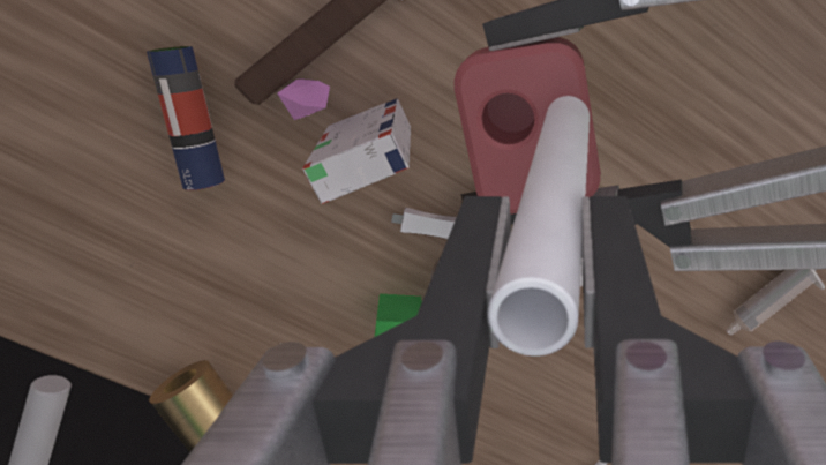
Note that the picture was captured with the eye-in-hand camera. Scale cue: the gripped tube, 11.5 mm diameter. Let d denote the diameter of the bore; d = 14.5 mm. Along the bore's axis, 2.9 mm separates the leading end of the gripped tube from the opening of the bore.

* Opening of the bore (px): (507, 120)
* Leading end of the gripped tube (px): (568, 117)
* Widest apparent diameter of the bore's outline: 53 px
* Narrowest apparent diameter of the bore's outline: 51 px
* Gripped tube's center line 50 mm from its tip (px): (556, 183)
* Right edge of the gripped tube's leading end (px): (589, 117)
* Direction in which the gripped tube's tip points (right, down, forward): [0.04, -0.34, 0.94]
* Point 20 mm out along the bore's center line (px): (500, 139)
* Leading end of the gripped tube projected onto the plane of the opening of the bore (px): (567, 114)
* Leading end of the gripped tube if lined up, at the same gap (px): (506, 122)

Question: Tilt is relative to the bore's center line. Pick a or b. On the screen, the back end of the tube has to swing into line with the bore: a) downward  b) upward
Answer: b

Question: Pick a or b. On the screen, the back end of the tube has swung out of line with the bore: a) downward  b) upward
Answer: a

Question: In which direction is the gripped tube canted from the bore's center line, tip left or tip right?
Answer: Right

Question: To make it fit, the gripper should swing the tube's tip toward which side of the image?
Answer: Left

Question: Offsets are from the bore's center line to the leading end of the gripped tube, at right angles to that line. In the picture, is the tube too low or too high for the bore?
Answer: It's too high in the picture.

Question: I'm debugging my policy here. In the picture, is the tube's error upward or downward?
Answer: Upward
